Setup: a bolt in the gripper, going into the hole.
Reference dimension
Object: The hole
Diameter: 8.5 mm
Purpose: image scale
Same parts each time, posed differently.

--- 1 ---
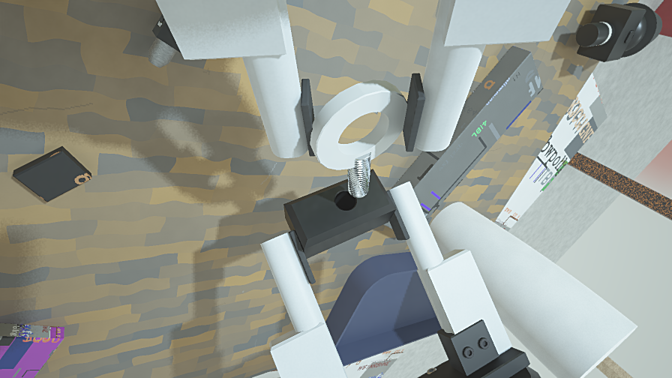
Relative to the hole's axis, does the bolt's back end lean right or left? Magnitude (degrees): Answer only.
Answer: 8° left
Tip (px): (358, 189)
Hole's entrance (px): (345, 200)
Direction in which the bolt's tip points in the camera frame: [0.04, 0.52, 0.85]

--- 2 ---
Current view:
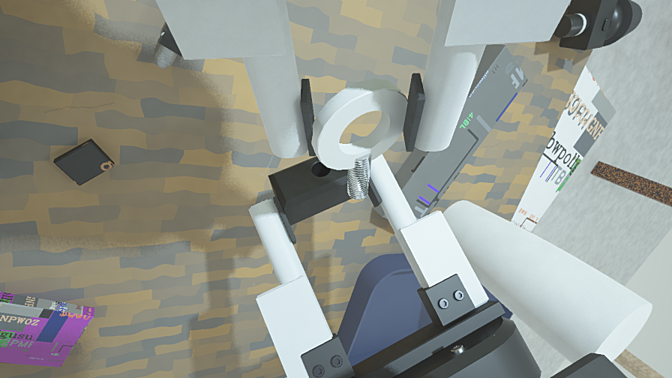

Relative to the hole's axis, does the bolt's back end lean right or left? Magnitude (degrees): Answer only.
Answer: 1° right
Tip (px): (357, 191)
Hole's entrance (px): (320, 168)
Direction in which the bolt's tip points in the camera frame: [0.02, 0.55, 0.83]

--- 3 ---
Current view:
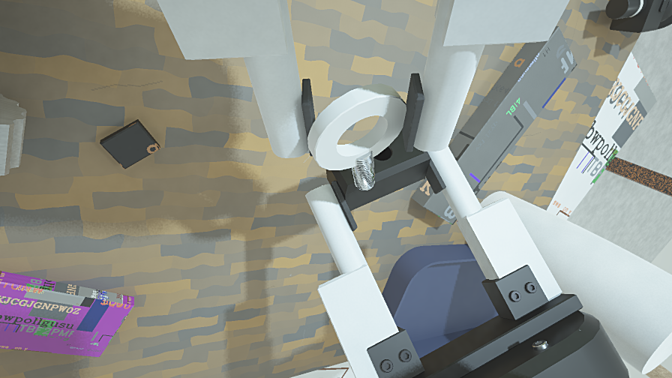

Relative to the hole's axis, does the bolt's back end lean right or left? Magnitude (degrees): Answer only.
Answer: 4° left
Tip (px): (364, 181)
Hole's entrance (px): (381, 152)
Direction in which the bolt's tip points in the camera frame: [0.13, 0.42, 0.90]

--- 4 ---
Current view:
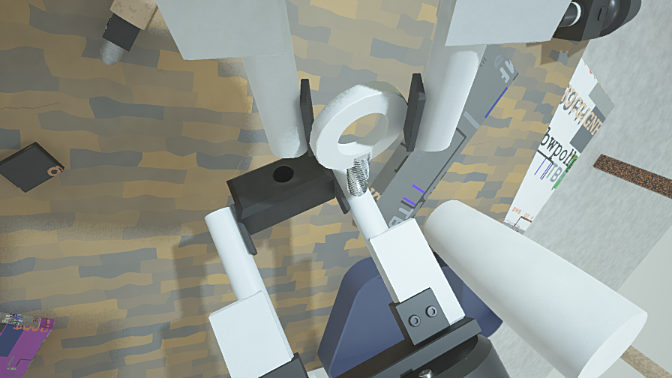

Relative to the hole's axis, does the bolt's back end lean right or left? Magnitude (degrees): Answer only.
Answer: 0°
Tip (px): (357, 187)
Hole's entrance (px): (283, 173)
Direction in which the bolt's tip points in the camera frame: [0.03, 0.50, 0.86]

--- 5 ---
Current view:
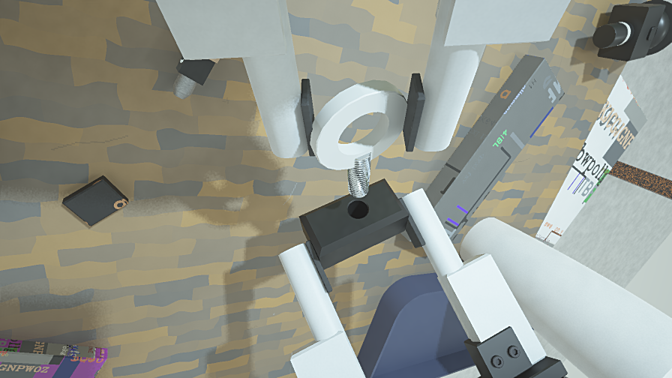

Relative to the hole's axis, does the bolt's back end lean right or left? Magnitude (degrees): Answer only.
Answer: 0°
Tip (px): (358, 189)
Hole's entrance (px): (357, 208)
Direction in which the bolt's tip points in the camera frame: [0.04, 0.52, 0.85]

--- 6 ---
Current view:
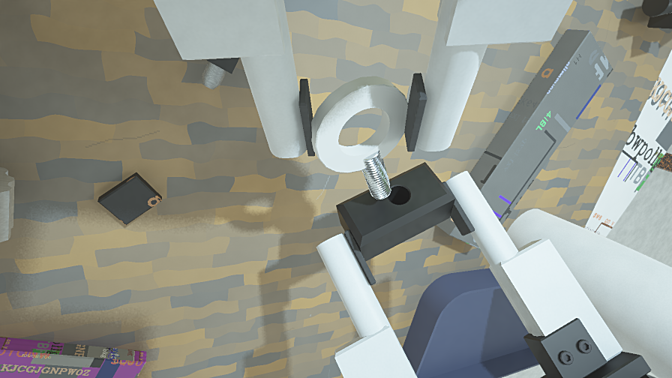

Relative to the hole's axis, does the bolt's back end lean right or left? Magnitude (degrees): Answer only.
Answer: 9° left
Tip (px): (380, 191)
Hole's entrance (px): (398, 194)
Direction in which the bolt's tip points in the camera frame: [0.27, 0.55, 0.79]

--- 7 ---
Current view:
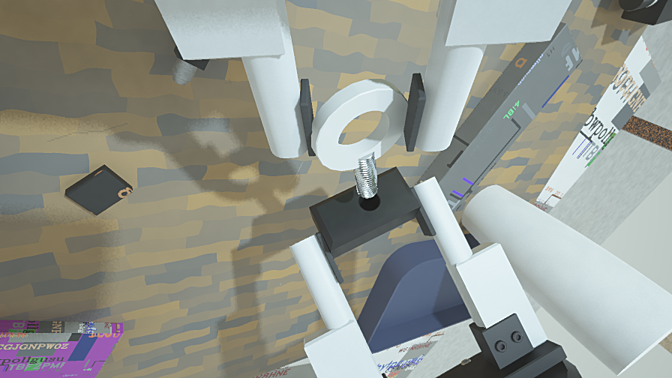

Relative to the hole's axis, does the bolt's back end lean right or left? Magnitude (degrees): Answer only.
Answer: 7° left
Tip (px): (367, 189)
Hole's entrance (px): (369, 200)
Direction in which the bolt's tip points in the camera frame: [0.13, 0.53, 0.84]

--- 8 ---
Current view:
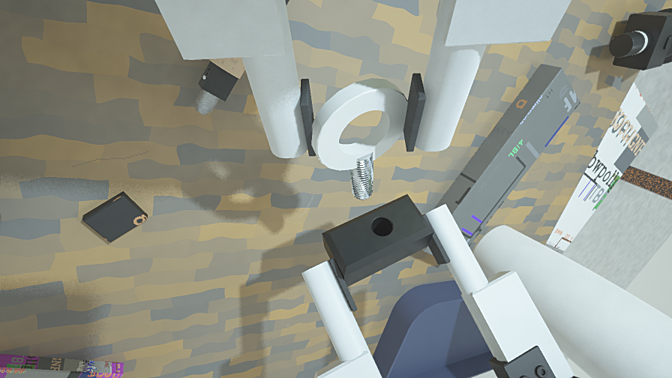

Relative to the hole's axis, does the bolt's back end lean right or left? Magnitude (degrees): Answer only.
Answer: 2° left
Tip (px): (362, 191)
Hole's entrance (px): (382, 226)
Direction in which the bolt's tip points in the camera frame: [0.07, 0.55, 0.83]
